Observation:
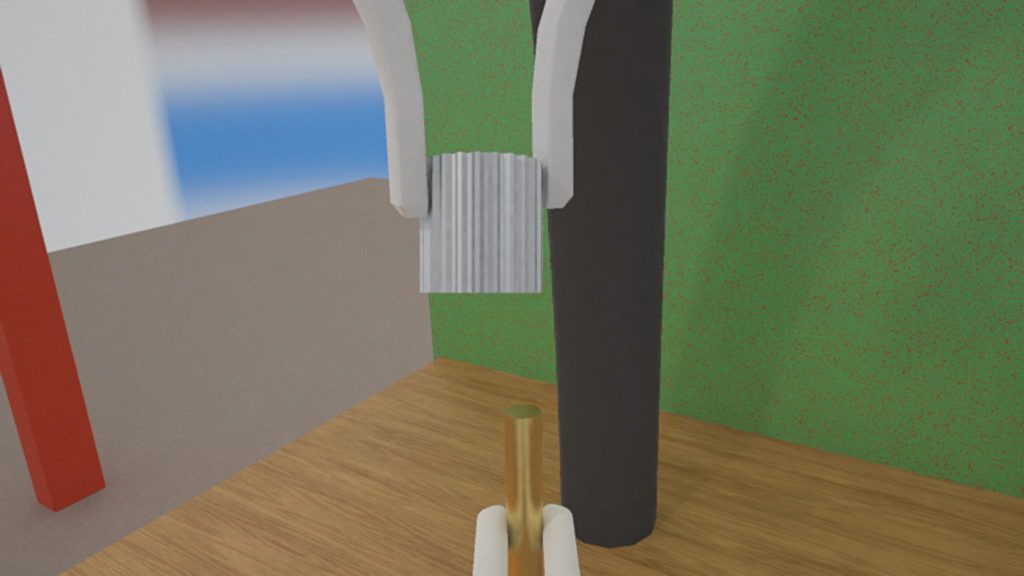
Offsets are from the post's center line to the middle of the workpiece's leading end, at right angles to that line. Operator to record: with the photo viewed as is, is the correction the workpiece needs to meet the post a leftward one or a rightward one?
Rightward

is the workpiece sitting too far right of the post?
no

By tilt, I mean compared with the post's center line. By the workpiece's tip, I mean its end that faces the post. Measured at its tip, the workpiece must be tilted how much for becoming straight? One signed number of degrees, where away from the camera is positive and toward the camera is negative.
+13°

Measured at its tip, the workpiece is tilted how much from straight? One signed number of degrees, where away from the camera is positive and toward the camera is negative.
-13°

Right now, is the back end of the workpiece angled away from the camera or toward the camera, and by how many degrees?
Away from the camera, 13 degrees

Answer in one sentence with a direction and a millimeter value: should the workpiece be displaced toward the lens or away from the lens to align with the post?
It should be displaced 5.7 mm toward the lens.

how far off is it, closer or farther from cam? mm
farther, 5.7 mm

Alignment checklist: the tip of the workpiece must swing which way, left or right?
right

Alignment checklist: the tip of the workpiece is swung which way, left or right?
left
